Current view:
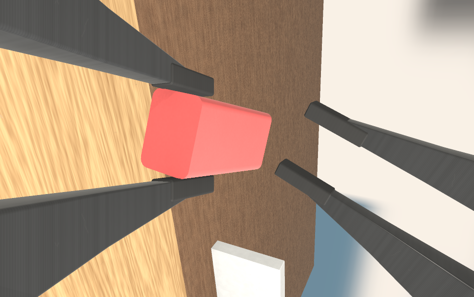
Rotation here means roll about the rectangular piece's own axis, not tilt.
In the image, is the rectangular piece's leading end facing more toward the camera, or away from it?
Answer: Away
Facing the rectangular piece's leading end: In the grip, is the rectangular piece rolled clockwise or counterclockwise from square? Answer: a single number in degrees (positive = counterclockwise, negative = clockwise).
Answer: 14
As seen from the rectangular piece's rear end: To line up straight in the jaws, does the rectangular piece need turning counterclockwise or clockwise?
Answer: Counterclockwise
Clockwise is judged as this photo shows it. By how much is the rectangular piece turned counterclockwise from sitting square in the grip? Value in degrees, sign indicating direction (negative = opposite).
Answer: -14
